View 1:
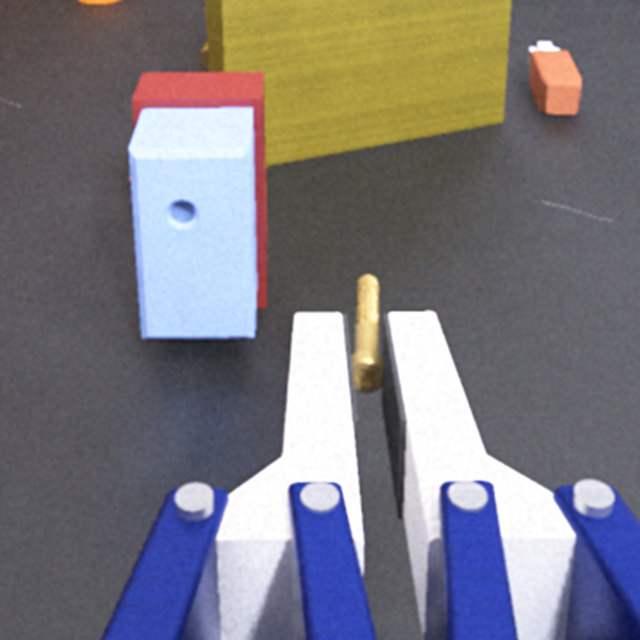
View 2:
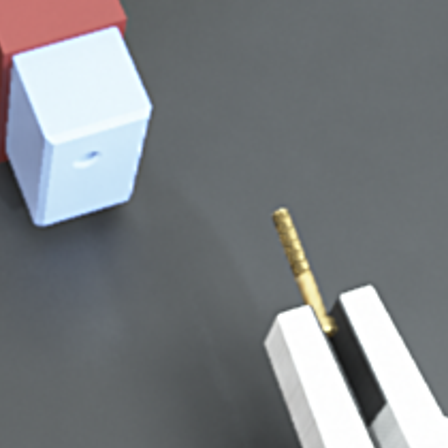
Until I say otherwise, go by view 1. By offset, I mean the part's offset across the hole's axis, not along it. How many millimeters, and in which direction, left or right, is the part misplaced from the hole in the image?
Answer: 38.0 mm, right
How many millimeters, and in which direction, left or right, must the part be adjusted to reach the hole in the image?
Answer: 38.0 mm, left
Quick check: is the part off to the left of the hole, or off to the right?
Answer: It's off to the right.
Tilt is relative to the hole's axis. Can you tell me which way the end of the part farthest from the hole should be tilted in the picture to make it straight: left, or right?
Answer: Right
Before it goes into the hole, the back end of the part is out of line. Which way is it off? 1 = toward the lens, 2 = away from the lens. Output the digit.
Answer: 1
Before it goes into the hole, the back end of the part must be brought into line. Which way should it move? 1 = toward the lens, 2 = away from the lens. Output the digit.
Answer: 2
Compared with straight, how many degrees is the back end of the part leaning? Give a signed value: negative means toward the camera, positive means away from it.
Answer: -5°
